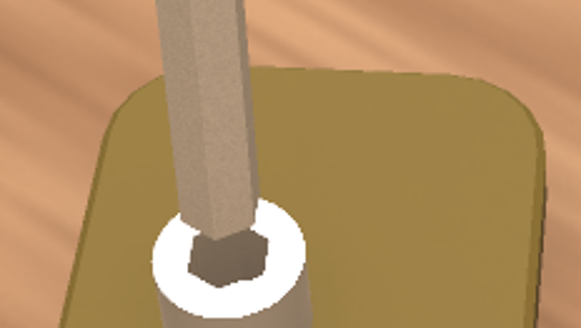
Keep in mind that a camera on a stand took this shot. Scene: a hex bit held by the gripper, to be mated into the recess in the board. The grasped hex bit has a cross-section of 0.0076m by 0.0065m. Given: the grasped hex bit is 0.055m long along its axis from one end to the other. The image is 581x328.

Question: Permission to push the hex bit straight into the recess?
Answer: Yes. It's lined up and straight, so push it straight in.
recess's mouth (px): (228, 255)
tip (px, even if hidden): (221, 210)
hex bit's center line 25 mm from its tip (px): (201, 14)
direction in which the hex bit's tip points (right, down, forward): [0.01, 0.72, 0.69]
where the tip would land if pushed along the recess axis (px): (227, 254)
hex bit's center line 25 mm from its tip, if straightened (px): (192, 20)
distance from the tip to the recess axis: 0.0 cm
